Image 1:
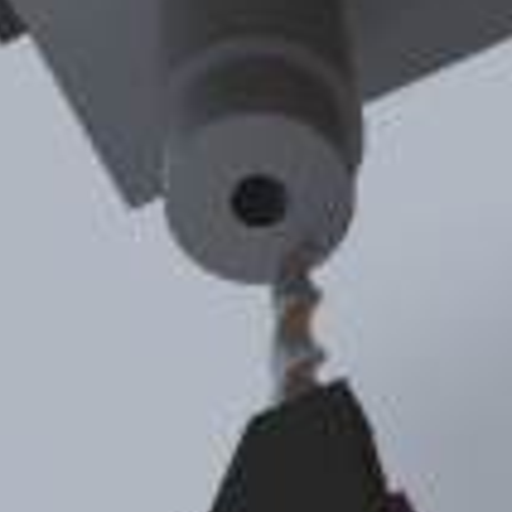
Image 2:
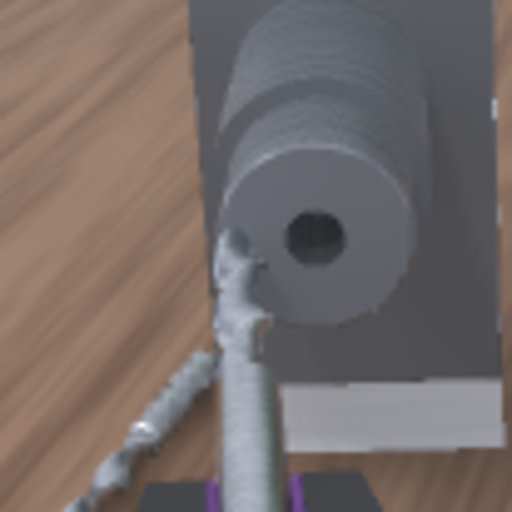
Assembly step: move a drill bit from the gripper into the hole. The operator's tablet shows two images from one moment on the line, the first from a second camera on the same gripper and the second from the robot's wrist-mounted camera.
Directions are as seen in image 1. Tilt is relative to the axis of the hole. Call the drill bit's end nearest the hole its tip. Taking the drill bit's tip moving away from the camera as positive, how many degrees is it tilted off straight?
5°
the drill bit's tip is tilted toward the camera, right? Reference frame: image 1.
no
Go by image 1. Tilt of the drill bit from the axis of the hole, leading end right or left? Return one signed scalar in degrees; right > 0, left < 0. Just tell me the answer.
2
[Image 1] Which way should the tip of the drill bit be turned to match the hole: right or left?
Left
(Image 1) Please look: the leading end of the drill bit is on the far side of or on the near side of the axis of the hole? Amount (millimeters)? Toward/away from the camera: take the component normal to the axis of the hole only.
Far side, 6 mm
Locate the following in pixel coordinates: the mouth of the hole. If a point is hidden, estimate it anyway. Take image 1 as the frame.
[259, 201]
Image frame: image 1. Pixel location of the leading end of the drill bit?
[297, 258]
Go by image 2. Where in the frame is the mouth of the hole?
[315, 238]
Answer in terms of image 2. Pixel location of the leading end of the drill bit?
[240, 249]
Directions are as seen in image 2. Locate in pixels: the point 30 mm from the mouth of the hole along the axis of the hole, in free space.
[303, 372]
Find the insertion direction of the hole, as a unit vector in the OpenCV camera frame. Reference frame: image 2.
[0.09, -0.35, 0.93]
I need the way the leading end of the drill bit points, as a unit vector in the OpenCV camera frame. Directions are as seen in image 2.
[0.00, -0.35, 0.94]
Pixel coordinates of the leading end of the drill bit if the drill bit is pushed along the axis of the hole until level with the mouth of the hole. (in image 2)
[240, 248]
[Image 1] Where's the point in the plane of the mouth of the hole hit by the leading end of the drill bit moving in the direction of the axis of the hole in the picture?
[297, 257]
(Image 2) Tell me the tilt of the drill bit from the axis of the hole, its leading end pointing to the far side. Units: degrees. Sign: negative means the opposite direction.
1
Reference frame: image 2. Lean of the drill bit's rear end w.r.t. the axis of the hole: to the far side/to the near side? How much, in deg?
Near side, 1 deg
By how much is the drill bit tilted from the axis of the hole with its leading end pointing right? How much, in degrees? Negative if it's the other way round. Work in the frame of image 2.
-5
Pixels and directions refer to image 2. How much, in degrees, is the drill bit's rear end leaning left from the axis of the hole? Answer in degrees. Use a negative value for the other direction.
-5
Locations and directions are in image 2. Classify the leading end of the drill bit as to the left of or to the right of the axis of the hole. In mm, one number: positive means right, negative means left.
-7
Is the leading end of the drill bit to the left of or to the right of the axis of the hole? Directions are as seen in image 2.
Left
